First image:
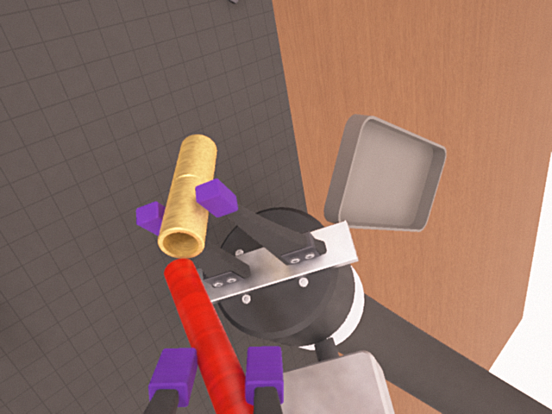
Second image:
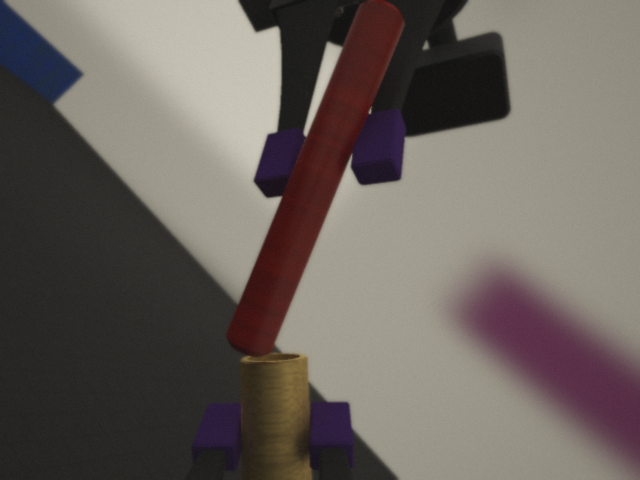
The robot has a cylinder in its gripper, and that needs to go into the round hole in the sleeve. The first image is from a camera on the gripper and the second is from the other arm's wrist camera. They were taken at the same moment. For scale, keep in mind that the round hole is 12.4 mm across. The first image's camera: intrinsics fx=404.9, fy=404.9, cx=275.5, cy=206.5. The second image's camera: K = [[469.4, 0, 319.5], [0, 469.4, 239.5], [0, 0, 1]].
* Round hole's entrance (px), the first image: [180, 244]
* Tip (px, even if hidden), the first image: [178, 267]
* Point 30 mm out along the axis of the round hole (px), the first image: [166, 321]
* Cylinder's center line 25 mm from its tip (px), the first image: [200, 319]
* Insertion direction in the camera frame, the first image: [-0.03, -0.68, 0.73]
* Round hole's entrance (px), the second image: [274, 357]
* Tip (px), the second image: [246, 349]
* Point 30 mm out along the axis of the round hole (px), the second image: [270, 231]
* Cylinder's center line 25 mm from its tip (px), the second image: [288, 244]
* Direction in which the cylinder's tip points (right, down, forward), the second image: [-0.38, 0.93, 0.01]
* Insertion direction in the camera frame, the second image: [0.04, 0.99, -0.11]
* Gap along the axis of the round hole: 3 mm
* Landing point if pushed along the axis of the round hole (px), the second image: [246, 362]
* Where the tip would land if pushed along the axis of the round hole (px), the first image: [179, 261]
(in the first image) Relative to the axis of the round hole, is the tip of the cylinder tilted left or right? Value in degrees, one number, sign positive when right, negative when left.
-23
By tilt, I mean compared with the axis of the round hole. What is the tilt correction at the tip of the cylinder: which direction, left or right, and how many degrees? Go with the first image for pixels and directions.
Right, 23°
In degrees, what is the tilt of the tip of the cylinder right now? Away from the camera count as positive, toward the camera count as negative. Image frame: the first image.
+11°
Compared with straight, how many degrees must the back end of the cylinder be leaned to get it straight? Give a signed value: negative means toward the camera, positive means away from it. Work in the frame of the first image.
+11°
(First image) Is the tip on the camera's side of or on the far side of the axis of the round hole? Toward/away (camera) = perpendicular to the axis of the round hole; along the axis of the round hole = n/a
Far side
